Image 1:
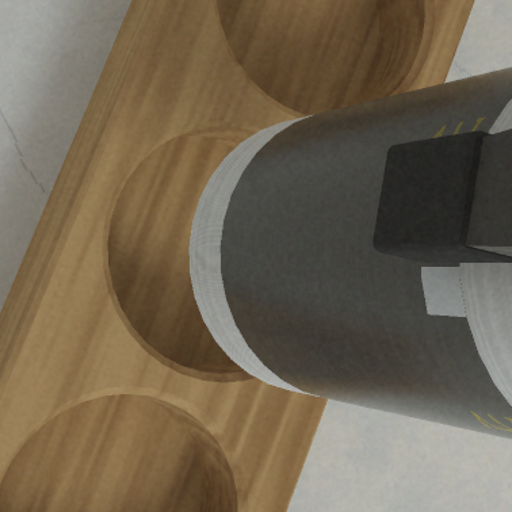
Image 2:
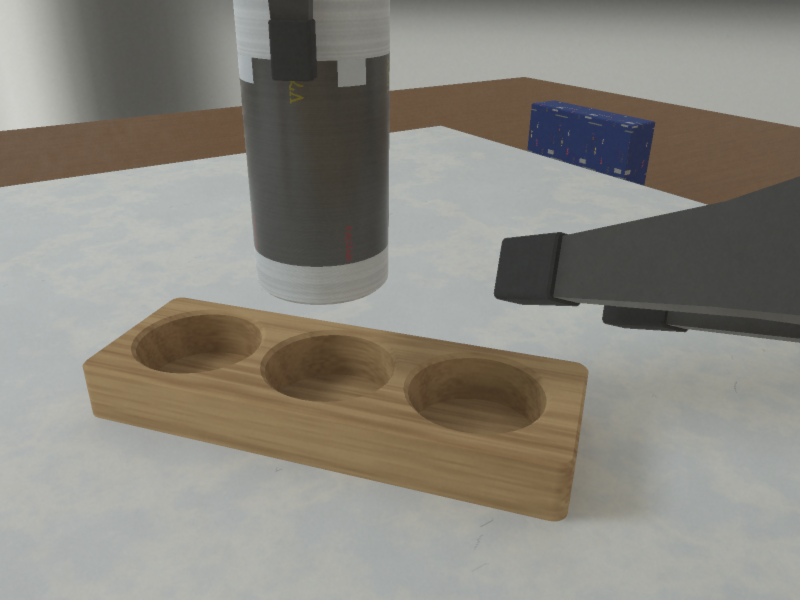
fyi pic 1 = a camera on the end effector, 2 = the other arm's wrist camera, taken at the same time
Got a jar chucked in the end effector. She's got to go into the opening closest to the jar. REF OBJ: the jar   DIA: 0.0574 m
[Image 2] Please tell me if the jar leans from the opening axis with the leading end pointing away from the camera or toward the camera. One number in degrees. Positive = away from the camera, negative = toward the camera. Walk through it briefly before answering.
If it were straight, the jar would be seen about 66° from end-on
It's seen about 66° from end-on
Its back end leans 66 - 66 = 0°
Final answer: 0
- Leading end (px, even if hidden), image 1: [311, 255]
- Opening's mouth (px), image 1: [230, 250]
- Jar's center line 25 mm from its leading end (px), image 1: [372, 255]
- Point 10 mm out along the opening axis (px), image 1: [247, 249]
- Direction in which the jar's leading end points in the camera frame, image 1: [-0.46, -0.02, 0.89]
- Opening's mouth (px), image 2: [330, 362]
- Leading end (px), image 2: [323, 278]
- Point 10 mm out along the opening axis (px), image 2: [329, 344]
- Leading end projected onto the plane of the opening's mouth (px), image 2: [326, 362]
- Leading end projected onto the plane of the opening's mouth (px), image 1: [229, 256]
